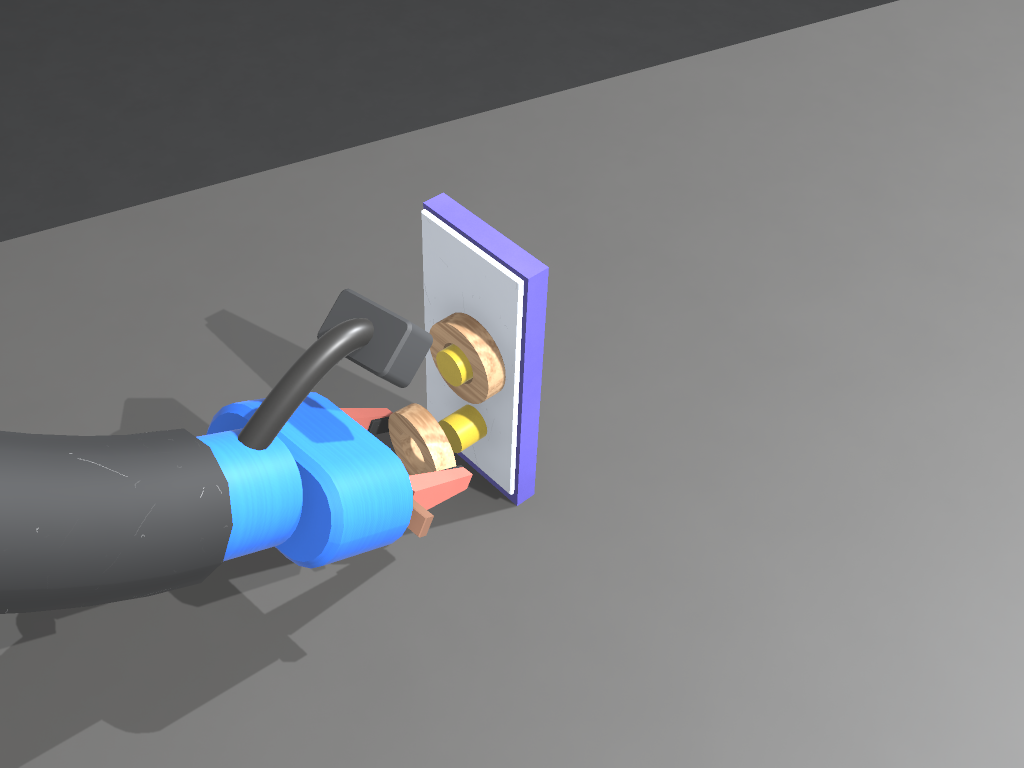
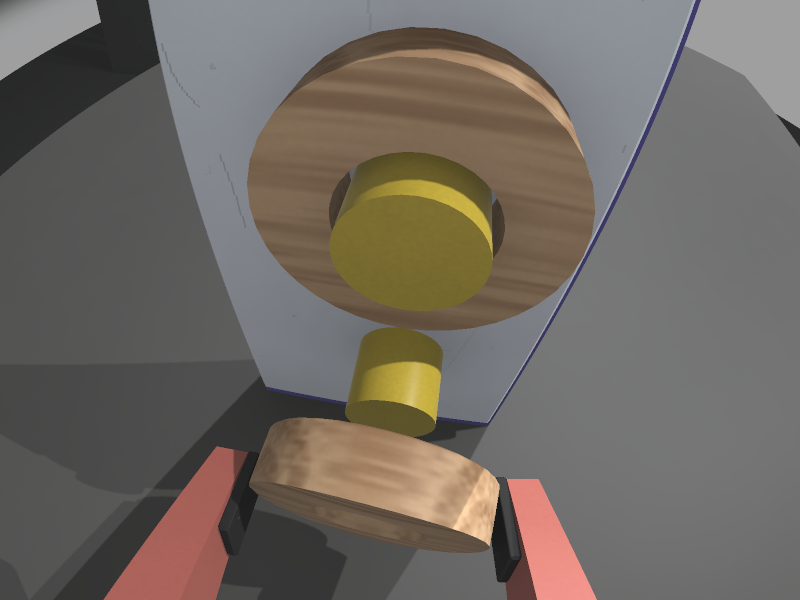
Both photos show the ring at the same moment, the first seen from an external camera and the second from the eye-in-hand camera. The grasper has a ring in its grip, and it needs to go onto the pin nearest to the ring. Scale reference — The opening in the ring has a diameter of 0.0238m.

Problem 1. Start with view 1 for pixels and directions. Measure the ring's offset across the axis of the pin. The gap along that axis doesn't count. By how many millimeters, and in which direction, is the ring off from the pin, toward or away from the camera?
3.6 mm toward the camera
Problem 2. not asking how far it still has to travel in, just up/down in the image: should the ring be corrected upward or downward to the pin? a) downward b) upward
a
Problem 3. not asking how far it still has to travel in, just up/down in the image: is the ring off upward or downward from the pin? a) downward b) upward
b
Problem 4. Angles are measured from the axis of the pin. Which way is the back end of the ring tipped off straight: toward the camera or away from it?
The back end is tipped away from the camera.
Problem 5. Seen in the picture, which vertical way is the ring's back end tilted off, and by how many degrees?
Up, 4.0°
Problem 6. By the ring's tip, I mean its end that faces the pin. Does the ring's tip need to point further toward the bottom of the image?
No
